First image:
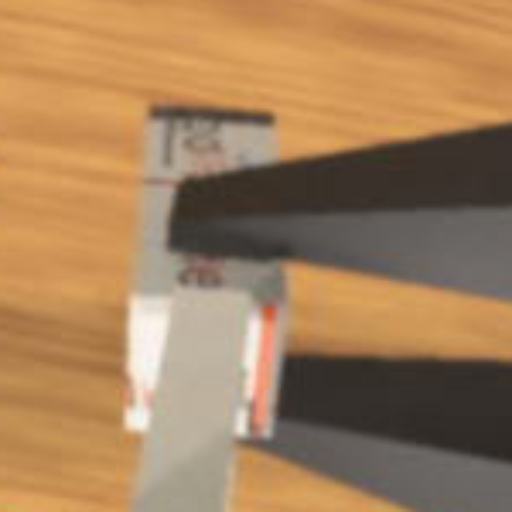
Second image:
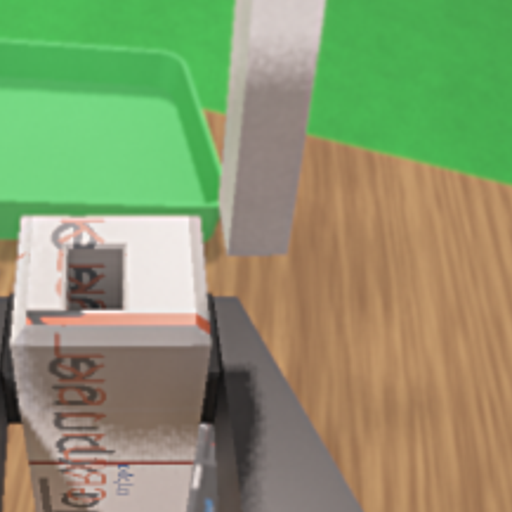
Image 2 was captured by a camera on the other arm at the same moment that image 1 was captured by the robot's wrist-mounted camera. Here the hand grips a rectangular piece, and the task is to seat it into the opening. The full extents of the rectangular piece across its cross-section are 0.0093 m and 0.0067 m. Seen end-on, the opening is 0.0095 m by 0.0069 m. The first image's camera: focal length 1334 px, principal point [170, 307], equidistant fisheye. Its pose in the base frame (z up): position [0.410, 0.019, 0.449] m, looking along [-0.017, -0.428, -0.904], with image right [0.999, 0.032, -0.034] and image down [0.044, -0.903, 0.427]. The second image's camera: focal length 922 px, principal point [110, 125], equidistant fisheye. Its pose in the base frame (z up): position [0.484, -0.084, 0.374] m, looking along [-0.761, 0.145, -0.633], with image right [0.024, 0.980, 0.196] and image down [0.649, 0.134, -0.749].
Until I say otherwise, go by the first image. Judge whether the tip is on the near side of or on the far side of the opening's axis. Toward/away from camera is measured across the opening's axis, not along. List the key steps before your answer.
The first image: tip at [212, 310], opening at [211, 388]
The second image: tip at [251, 229], opening at [94, 276]
Let g be the gap along the axis, d the offset away from the first image's camera, and s the offset to the right in the first image
s ≈ -0.1 mm
In the first image it looks -9.5 mm out along the axis: 0.64 g + 0.77 d = -9.5
In the second image it looks 18.2 mm across the axis (right is positive): -1.0 d + 0.03 s = 18.2
Solving: g = 7.1 mm, d = -18.2 mm
=> Near side
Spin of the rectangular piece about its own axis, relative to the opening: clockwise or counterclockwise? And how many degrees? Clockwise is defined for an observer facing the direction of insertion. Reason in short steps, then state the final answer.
Across its tip, its midline runs from [173, 306] to [250, 313]
Matched to the opening, that would run from [173, 306] to [250, 314]
So it's rolled about 1° counterclockwise
=> Counterclockwise, 1 degree
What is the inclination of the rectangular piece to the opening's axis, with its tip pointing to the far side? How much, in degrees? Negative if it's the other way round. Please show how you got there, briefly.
If it were straight, the rectangular piece would be seen about 37° from end-on
It's seen about 37° from end-on
Its back end leans 37 - 37 = 0°
=> 0
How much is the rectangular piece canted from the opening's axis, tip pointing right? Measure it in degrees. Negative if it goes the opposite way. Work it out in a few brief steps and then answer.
Tip at [212, 310]
30 mm back along its center line: [184, 481]
If it were straight, that would be at [210, 482]
The difference has a component of 25.7 px left
At about 9.62 px/mm, that's 25.7 / 9.62 = 2.7 mm
Its back end leans asin(2.7 / 30) = 5° that way, so its tip points right
=> 5
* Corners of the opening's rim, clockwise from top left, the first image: [177, 366], [249, 370], [245, 410], [175, 406]
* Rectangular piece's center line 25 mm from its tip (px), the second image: [273, 41]
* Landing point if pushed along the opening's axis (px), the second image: [245, 267]
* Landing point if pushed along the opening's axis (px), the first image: [212, 277]
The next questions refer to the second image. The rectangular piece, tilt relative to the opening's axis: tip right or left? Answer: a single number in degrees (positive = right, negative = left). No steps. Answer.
1
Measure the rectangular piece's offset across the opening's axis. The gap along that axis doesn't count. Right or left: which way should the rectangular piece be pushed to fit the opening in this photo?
It should be pushed to the left.
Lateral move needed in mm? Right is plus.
-17.9 mm
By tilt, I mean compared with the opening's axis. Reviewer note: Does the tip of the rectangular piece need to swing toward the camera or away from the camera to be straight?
The tip needs to swing 5° away from the camera.
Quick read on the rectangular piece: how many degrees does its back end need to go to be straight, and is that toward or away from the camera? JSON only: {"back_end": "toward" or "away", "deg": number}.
{"back_end": "toward", "deg": 5}
